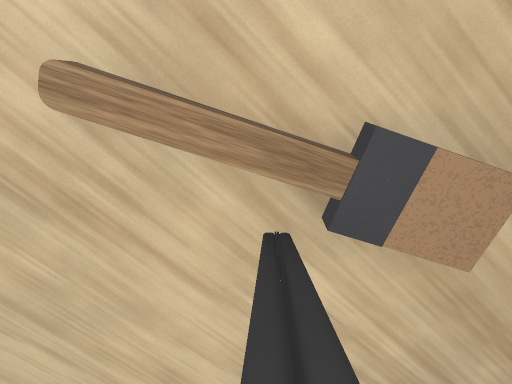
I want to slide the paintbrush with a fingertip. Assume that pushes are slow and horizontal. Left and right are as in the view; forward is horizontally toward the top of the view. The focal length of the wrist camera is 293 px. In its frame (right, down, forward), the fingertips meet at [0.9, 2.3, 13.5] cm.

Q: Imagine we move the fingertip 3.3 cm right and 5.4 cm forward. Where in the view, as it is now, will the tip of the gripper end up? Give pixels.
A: [362, 122]

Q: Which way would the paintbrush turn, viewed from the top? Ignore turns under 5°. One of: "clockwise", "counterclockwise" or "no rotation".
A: clockwise

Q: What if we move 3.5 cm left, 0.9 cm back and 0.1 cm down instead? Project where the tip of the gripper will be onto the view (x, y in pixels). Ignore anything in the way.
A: [201, 256]
